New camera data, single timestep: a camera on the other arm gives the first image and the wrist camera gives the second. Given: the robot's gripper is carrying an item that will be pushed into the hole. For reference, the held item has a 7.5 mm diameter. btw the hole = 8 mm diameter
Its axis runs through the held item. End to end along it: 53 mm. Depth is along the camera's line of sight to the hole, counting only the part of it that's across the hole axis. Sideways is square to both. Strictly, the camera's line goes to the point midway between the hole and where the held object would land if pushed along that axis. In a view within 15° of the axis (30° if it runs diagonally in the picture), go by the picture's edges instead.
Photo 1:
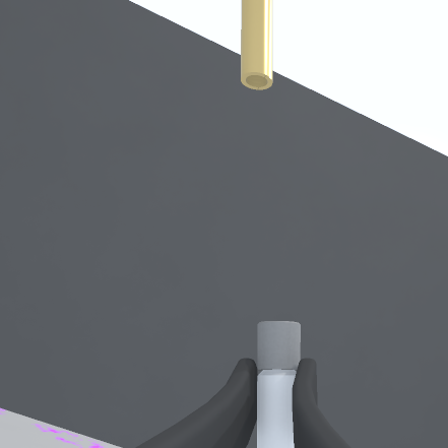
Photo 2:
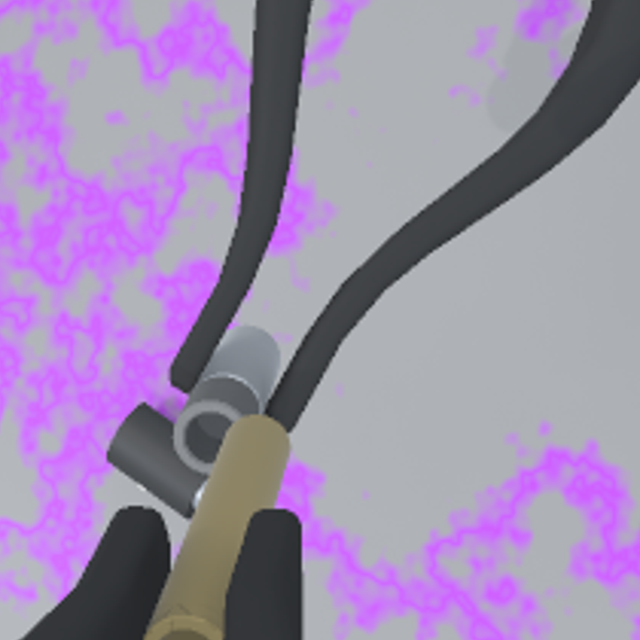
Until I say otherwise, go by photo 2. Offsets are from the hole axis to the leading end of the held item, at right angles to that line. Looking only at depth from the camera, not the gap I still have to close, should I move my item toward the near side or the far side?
Toward the far side.
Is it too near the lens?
Yes
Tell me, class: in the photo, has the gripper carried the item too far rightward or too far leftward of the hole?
It has carried it too far rightward.
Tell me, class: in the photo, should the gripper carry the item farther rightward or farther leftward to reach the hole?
It should carry it farther leftward.
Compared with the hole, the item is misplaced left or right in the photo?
Right
